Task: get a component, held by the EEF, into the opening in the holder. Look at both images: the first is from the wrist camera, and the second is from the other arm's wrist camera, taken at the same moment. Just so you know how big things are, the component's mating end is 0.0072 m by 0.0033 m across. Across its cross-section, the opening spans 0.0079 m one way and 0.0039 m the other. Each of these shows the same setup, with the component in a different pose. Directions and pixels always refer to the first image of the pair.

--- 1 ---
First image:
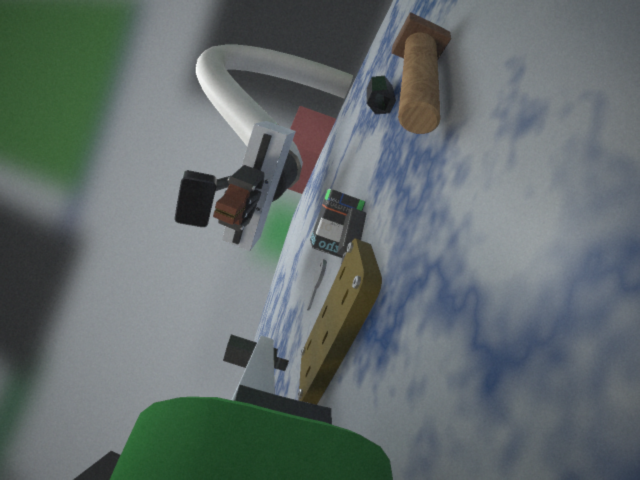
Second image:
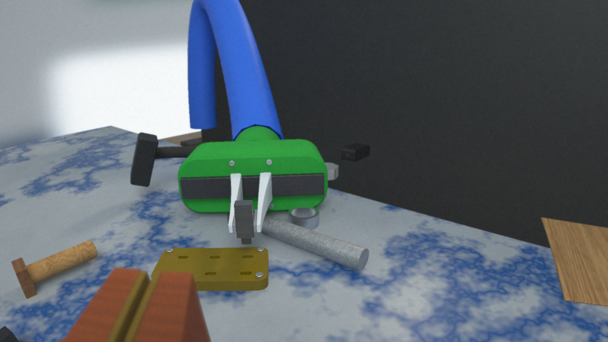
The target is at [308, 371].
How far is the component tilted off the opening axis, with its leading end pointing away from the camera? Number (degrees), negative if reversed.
0
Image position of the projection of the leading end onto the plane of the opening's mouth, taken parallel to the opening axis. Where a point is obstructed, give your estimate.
[308, 371]

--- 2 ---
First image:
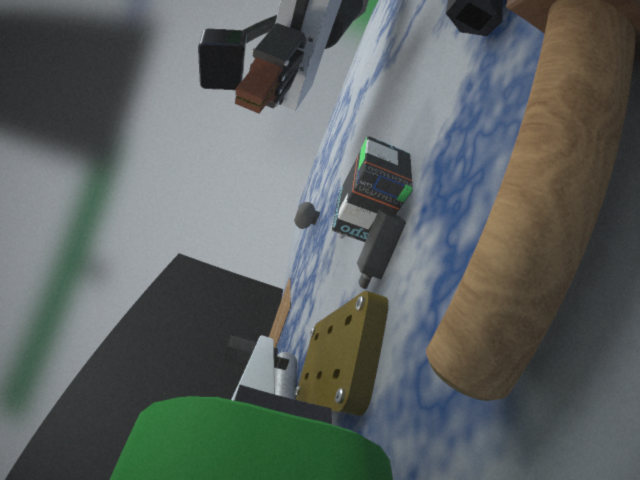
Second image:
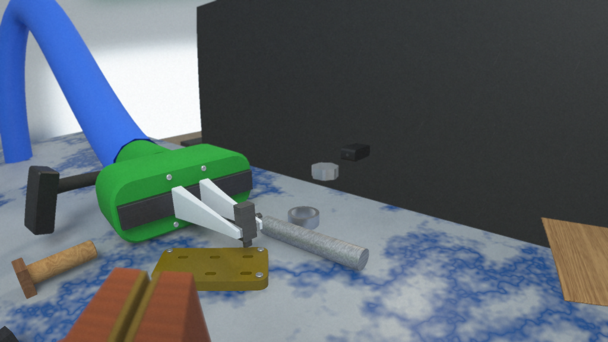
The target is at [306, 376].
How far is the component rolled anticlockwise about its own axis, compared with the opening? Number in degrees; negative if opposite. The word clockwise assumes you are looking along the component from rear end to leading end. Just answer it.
+41
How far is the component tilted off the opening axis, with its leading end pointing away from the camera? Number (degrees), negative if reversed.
+1
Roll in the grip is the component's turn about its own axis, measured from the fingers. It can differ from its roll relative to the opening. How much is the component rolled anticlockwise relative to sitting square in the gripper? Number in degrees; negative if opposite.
0
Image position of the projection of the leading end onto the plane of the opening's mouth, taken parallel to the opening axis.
[307, 370]

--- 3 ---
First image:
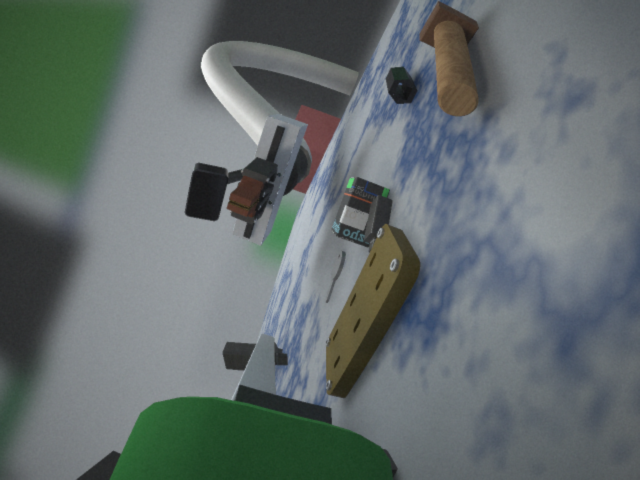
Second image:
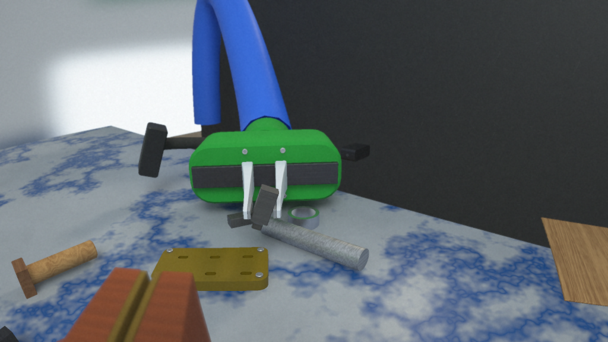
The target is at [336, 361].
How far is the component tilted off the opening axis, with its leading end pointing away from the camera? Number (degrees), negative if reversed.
-16
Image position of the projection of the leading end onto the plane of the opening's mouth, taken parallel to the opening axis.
[331, 371]

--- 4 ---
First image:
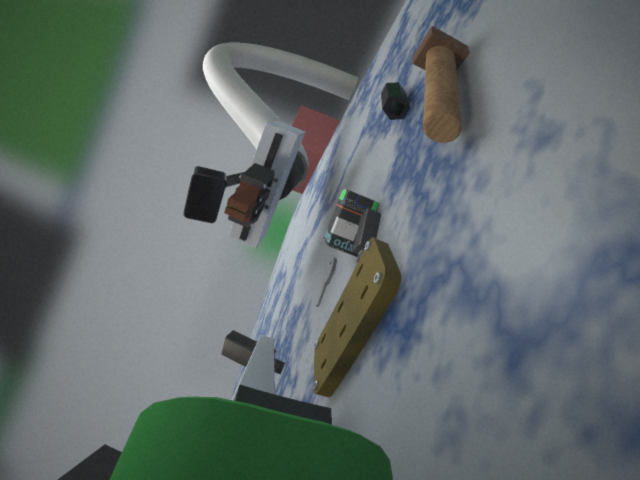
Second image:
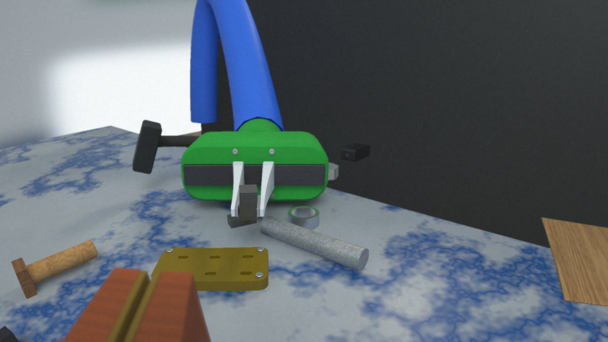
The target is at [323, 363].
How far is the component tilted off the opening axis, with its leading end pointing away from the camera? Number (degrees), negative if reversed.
-16
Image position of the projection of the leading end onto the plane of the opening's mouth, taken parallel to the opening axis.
[323, 380]

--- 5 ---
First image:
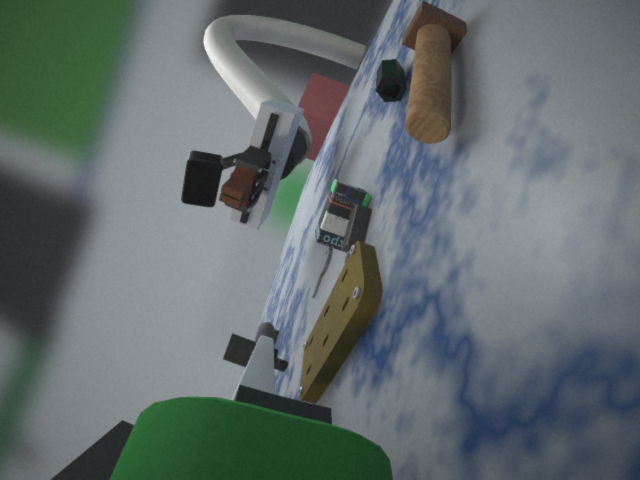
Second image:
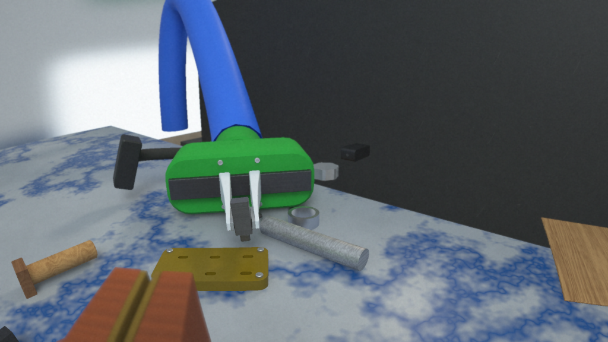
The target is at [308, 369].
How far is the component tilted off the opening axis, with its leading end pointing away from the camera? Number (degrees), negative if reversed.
+3
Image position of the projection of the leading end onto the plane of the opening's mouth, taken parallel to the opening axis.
[309, 373]

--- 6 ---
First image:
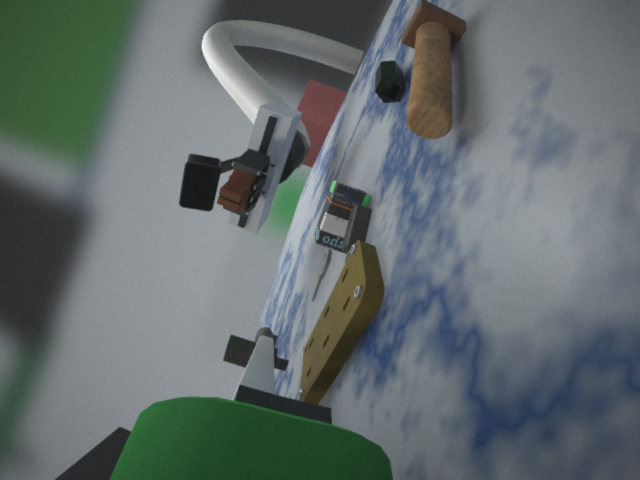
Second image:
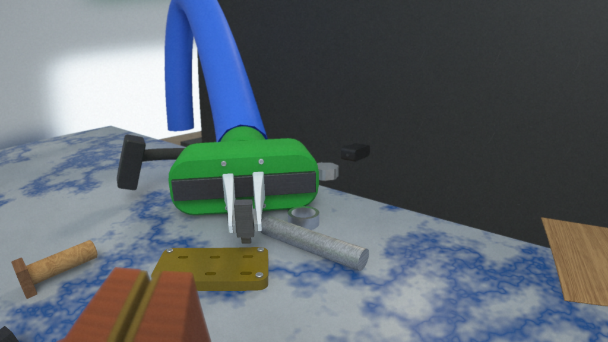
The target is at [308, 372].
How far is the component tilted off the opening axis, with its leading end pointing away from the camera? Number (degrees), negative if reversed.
0
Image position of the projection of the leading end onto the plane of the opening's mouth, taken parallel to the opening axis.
[308, 371]
